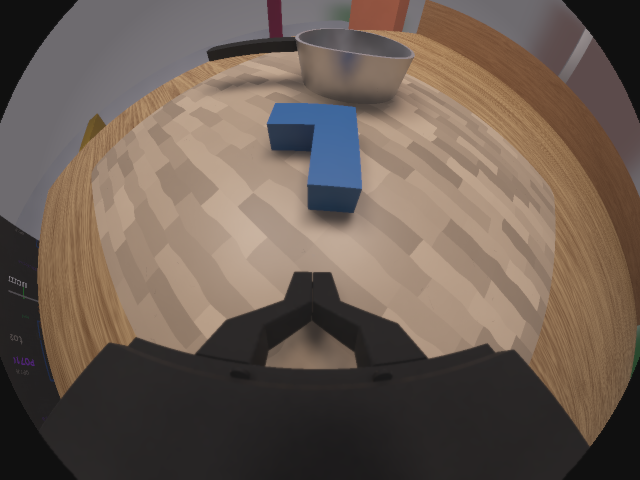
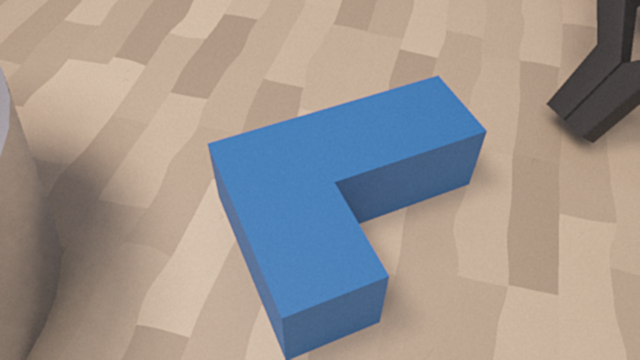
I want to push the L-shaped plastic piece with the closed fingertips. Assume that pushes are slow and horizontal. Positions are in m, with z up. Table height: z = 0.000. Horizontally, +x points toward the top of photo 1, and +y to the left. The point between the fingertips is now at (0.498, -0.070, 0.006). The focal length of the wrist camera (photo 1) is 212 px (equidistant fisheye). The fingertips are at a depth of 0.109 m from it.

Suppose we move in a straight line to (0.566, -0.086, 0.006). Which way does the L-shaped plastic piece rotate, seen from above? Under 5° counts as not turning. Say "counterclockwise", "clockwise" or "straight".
counterclockwise
